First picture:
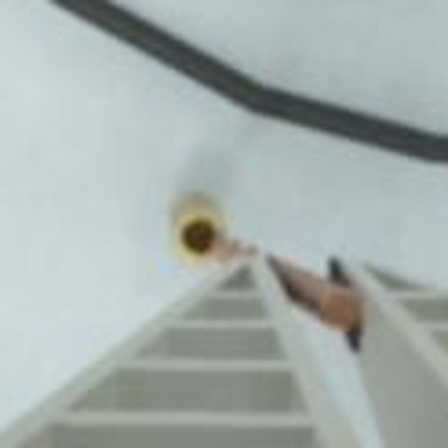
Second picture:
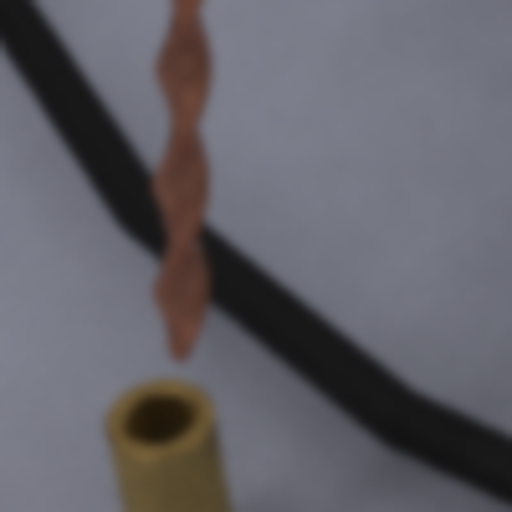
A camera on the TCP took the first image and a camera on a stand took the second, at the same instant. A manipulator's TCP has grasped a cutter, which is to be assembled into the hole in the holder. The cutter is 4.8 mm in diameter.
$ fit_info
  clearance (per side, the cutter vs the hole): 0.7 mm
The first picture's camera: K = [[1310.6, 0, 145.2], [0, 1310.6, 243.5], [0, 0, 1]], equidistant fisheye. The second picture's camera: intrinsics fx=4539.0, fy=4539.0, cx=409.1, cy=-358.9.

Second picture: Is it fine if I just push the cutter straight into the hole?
No. Swing the cutter's back end 8.8° to the left, pivoting on its leading end. Move the cutter 3 mm to the left and 2 mm further from the camera. Then slide it straight in.
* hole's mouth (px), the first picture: (199, 237)
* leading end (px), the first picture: (222, 247)
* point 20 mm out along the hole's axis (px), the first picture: (204, 260)
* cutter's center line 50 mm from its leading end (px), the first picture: (293, 285)
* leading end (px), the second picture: (179, 343)
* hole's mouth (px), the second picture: (158, 415)
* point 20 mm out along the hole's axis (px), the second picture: (124, 247)
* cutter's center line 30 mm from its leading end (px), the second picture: (183, 67)
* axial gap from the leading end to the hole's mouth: 10 mm
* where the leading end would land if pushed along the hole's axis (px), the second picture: (195, 423)
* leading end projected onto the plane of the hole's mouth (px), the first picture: (219, 237)
